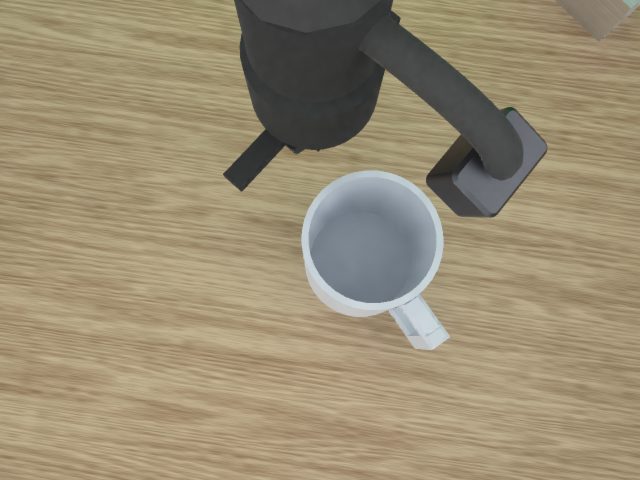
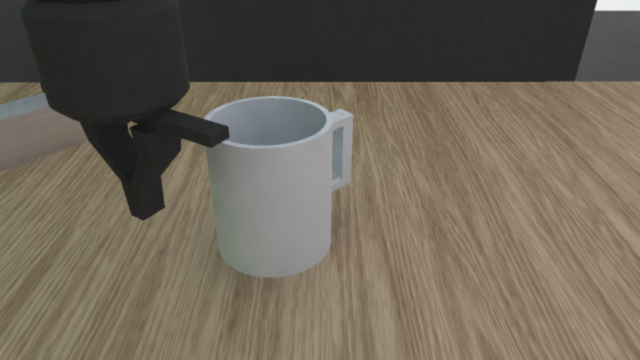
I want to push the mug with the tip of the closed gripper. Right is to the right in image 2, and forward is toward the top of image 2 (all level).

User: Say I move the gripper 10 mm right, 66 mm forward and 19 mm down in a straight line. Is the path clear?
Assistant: No.
